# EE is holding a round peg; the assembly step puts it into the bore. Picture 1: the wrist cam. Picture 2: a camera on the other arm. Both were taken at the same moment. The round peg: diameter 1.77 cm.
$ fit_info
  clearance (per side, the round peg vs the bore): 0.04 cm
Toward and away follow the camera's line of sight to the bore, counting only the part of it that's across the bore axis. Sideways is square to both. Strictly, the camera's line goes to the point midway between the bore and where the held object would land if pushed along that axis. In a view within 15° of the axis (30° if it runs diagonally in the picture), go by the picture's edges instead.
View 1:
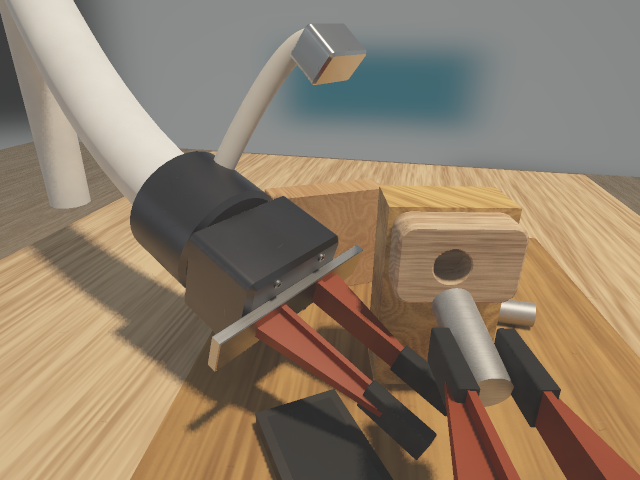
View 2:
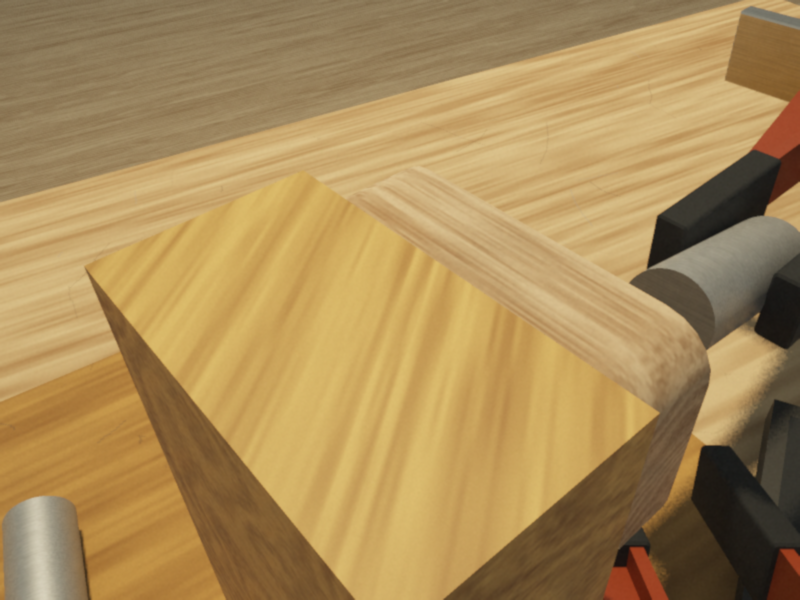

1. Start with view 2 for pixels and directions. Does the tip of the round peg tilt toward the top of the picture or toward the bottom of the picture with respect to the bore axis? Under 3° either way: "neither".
up

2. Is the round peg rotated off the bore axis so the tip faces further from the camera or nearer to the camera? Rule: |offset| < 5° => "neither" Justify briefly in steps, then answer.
Tip at (665, 316)
30 mm back along its center line: (737, 273)
If it were straight, that would be at (756, 246)
The difference has a component of 28.7 px further from the camera
At about 4.17 px/mm, that's 28.7 / 4.17 = 6.9 mm
Its tail end leans asin(6.9 / 30) = 13° that way, so its tip points nearer to the camera
=> nearer
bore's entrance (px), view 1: (452, 267)
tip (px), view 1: (451, 302)
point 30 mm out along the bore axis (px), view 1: (473, 300)
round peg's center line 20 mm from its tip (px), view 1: (466, 339)
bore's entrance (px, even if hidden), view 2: (545, 341)
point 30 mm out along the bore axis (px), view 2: (656, 264)
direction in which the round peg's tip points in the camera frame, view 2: [-0.72, 0.28, -0.63]
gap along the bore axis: 24.4 mm
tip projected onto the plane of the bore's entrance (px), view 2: (575, 384)
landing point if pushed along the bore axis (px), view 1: (437, 275)

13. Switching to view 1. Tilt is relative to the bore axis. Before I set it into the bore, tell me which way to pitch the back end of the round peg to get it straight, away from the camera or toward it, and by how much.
Toward the camera by 13°

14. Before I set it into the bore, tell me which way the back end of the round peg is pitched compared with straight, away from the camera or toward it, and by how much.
Away from the camera by 13°
